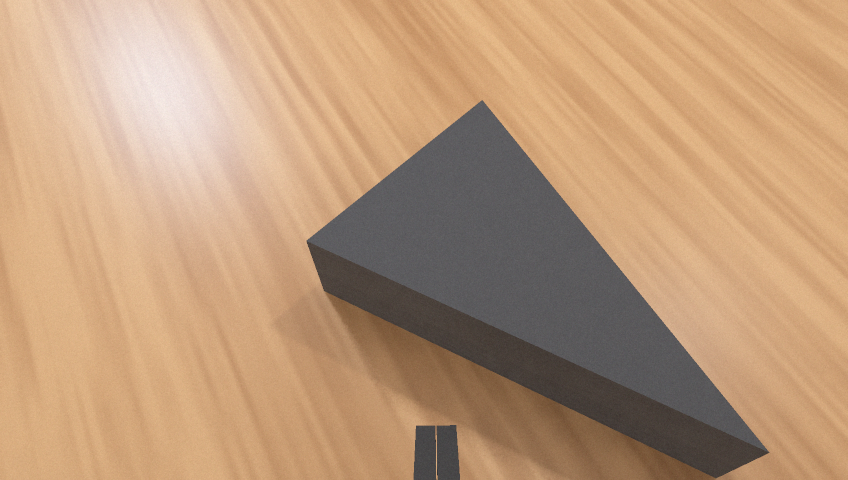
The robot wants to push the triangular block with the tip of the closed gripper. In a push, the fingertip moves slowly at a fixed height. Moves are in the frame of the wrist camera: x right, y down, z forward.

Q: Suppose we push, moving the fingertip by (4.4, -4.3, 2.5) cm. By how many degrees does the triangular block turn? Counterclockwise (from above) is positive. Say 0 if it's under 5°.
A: 50

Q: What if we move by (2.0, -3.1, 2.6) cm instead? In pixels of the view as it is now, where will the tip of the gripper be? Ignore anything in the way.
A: (521, 296)

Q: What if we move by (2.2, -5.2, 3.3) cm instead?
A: (523, 209)

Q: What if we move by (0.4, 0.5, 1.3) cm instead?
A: (453, 468)
